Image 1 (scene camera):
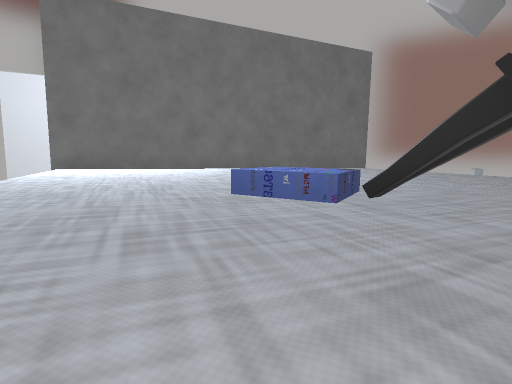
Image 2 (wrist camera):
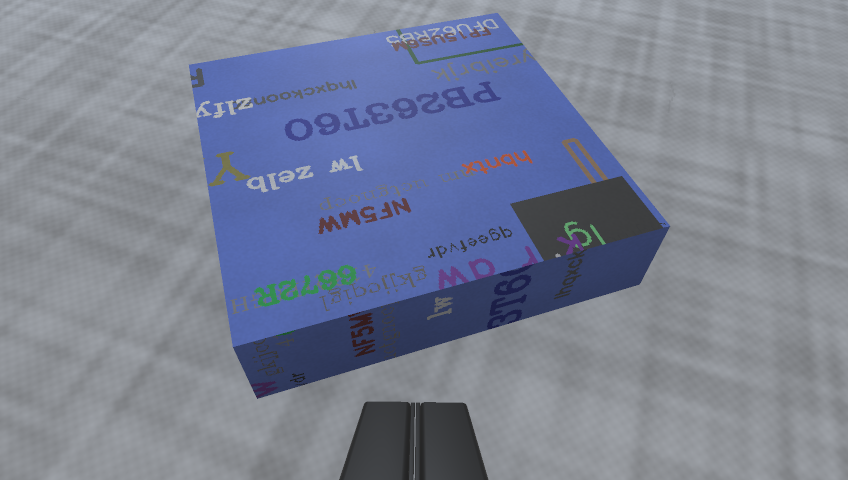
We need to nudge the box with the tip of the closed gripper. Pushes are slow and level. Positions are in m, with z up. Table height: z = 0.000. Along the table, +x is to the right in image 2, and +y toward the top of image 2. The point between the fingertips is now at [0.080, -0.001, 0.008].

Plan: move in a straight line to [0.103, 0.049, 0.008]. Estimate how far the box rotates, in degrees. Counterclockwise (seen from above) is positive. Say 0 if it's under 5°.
18

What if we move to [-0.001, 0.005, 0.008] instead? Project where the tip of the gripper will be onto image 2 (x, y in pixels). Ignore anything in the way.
[14, 397]
